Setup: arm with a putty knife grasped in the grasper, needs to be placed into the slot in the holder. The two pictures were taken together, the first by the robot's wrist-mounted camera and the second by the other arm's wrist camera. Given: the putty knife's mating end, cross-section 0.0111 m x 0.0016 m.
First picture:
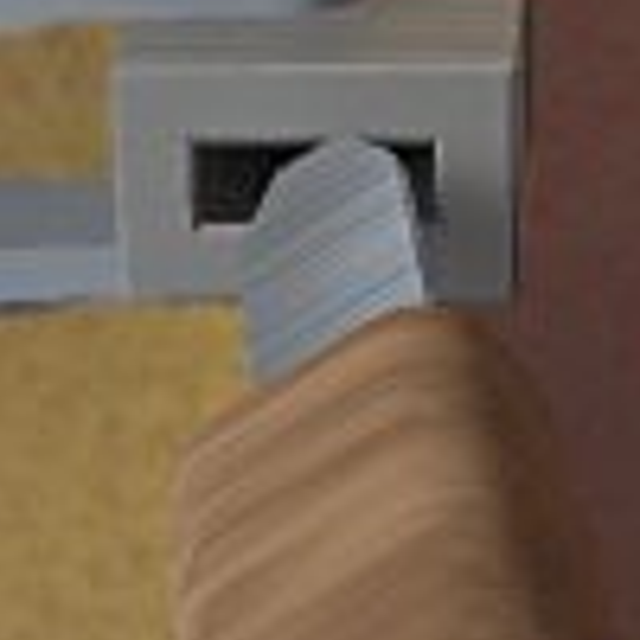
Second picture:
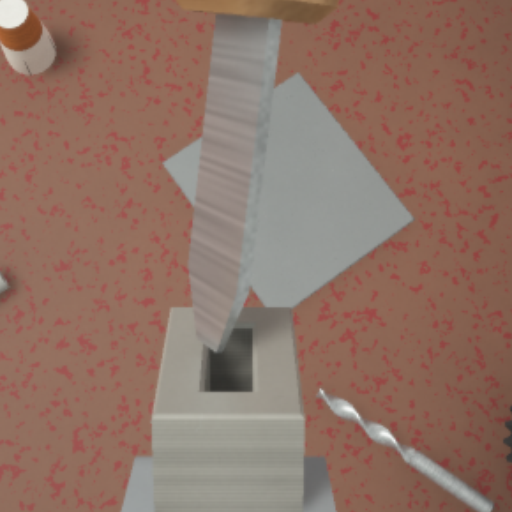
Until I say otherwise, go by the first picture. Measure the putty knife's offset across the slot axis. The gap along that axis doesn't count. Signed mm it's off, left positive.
0.7 mm
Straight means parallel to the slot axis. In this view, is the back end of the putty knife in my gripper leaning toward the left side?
No
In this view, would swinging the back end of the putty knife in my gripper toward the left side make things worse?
No
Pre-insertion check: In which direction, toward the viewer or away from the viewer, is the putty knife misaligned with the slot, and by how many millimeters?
Toward the viewer, 2.2 mm
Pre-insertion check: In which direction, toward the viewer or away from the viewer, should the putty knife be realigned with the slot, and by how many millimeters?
Away from the viewer, 2.2 mm
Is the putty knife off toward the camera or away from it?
toward
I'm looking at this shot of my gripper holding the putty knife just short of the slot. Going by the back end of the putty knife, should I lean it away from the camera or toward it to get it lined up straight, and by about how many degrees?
Toward the camera, 4.0°
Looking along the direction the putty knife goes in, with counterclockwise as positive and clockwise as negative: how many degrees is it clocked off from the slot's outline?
31.4°
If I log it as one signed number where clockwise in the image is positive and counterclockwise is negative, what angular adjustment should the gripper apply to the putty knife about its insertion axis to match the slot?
31.4°
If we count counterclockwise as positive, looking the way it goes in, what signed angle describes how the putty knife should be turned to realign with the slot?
-31.4°
